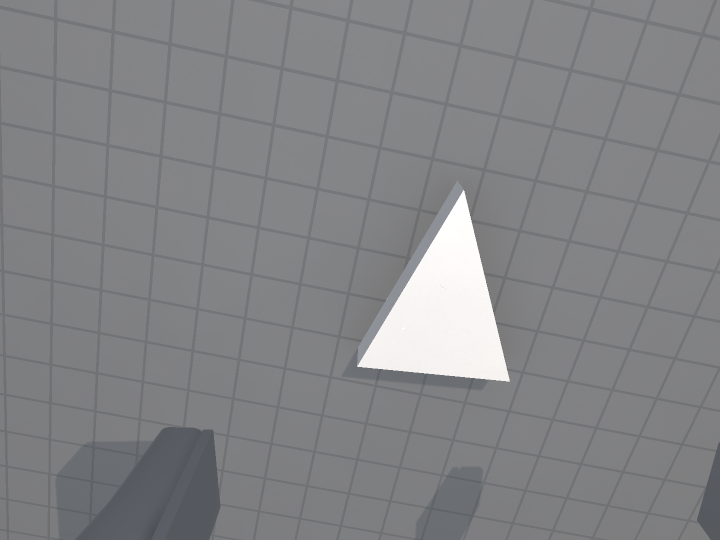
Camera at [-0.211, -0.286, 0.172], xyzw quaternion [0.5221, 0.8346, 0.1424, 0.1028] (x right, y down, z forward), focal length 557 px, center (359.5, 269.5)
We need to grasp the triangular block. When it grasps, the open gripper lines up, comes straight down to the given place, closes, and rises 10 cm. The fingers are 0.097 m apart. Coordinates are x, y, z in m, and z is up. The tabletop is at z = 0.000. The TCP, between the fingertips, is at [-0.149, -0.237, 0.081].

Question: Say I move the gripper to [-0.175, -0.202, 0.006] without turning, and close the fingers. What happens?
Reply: A finger hits the triangular block on the way in.

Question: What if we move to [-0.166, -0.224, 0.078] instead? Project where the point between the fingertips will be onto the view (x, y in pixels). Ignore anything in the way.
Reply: [554, 427]

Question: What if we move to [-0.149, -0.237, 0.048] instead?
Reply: [440, 384]

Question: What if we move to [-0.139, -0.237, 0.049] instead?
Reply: [419, 417]

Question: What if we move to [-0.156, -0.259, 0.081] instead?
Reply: [375, 405]
